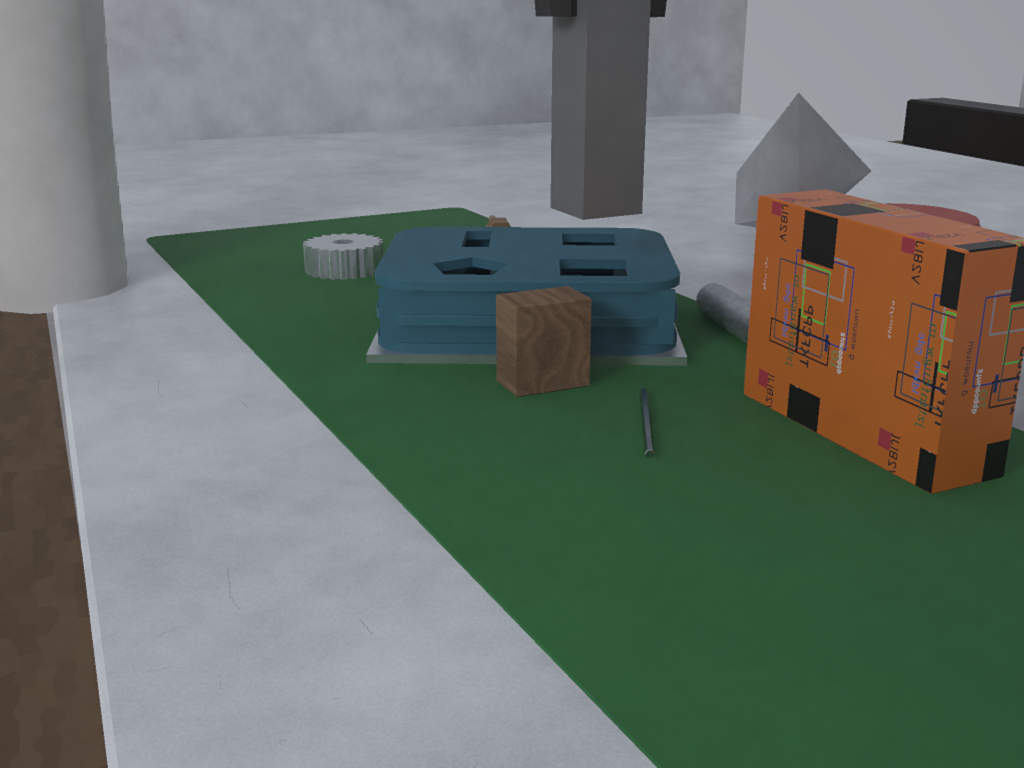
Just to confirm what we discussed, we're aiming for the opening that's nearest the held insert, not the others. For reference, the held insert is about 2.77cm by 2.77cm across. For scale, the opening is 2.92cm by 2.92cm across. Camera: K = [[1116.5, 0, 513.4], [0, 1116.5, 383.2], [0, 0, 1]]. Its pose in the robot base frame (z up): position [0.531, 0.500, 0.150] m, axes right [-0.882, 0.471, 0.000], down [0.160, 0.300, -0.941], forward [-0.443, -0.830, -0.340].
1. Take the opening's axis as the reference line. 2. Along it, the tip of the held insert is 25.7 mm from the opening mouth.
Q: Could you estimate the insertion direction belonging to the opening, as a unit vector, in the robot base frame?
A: [0.00, 0.00, -1.00]
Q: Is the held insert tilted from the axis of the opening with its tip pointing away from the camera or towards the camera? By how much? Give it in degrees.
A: 0°
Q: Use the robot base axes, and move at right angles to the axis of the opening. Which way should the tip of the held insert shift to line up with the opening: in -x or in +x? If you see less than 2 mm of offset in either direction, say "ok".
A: -x
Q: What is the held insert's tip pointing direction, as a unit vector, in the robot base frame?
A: [0.00, 0.00, -1.00]
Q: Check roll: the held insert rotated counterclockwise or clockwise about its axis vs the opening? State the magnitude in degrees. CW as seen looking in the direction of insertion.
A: Counterclockwise, 28°
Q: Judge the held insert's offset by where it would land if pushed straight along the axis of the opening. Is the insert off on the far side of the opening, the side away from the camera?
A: No
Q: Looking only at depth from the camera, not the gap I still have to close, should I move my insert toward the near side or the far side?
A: Toward the far side.
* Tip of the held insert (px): [595, 210]
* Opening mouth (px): [593, 267]
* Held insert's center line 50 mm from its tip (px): [598, 86]
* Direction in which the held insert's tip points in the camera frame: [0.00, 0.94, 0.34]
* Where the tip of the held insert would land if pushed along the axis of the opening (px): [594, 271]
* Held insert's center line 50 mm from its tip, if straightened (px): [598, 86]
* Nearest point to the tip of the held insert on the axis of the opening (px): [595, 207]
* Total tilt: 0°
